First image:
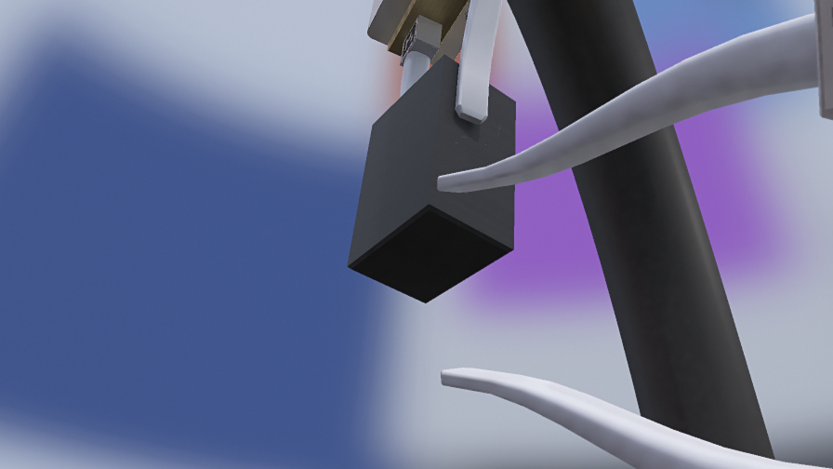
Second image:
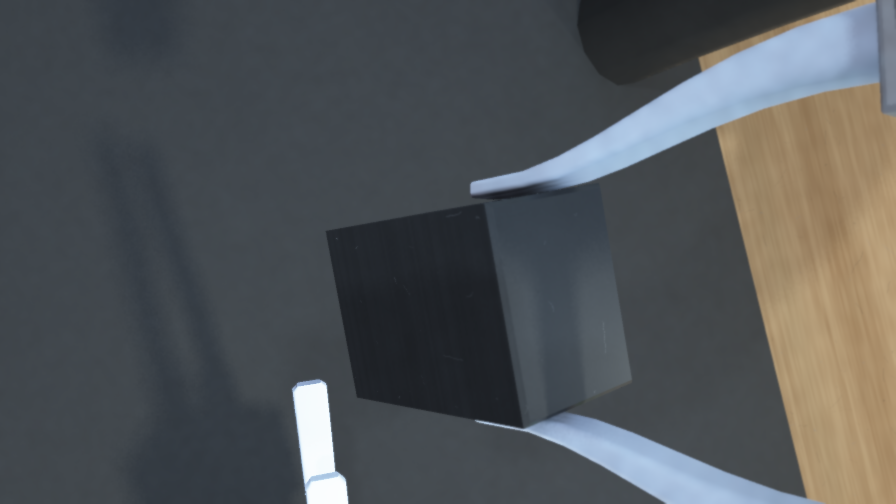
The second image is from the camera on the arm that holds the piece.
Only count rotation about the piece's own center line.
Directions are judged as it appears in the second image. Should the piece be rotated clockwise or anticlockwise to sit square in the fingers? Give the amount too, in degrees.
11.4° clockwise

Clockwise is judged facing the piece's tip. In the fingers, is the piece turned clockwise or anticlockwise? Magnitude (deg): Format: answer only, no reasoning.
11.4° clockwise

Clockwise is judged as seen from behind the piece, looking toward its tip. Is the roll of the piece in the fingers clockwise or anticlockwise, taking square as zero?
anticlockwise

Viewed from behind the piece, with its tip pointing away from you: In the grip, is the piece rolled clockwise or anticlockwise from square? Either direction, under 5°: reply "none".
anticlockwise
